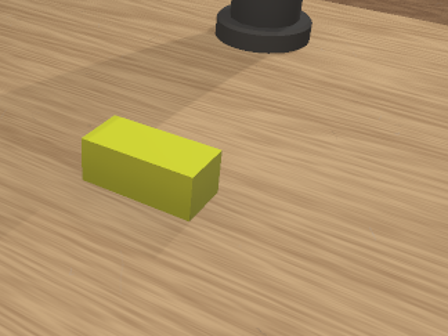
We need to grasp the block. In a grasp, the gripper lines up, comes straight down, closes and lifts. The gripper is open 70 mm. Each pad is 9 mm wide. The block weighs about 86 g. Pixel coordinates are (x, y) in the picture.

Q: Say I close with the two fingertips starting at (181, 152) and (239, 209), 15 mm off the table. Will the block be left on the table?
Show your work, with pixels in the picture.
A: Way in: clear.
The fingers overlap it by 17 mm from their tips.
They meet a corner or a slope.
That's too steep for friction to hold.
Answer: Yes
